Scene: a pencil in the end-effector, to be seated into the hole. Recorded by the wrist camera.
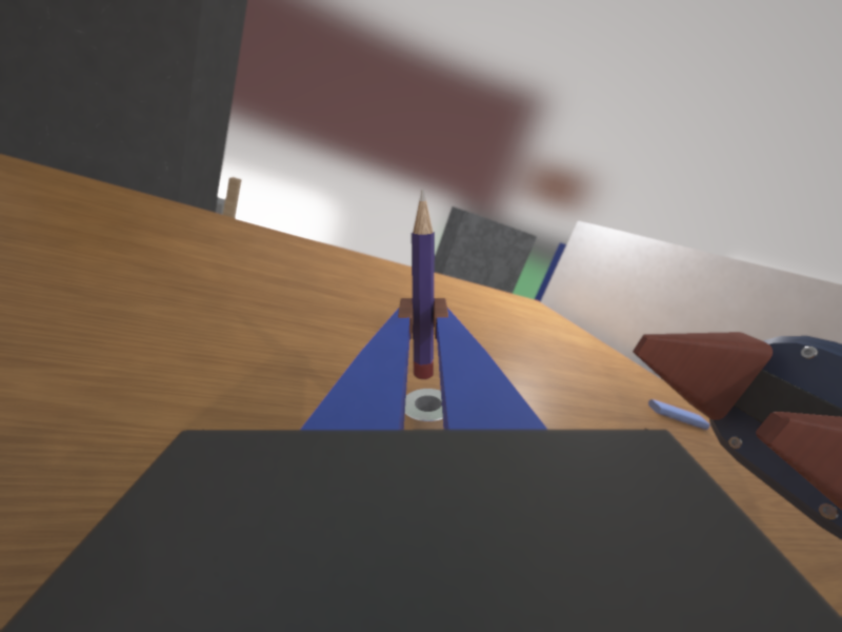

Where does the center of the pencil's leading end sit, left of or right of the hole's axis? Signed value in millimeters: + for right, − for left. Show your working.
Leading end at [423, 375], hole at [428, 403]
Gap along the axis ≈ 15.3 mm
Pushed straight in, it lands at [423, 400]
Its miss has a component of 4.5 px left
Scale that way ≈ 1.9 px/mm
Offset = 4.5 / 1.9 = 2.4 mm
So: -2.4
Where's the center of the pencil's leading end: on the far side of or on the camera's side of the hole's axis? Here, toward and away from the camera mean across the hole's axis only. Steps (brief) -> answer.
Leading end at [423, 375], hole at [428, 403]
Gap along the axis ≈ 15.3 mm
Pushed straight in, it lands at [423, 400]
Its miss has a component of 3.2 px away from the camera
Scale that way ≈ 1.15 px/mm
Offset = 3.2 / 1.15 = 2.8 mm
So: far side
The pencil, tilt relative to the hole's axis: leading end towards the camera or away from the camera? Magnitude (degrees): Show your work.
If it were straight, the pencil would be seen about 58° from end-on
It's seen about 58° from end-on
Its tail end leans 58 - 58 = 0°
So: 0 degrees
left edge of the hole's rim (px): [414, 403]
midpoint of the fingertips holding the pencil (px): [423, 308]
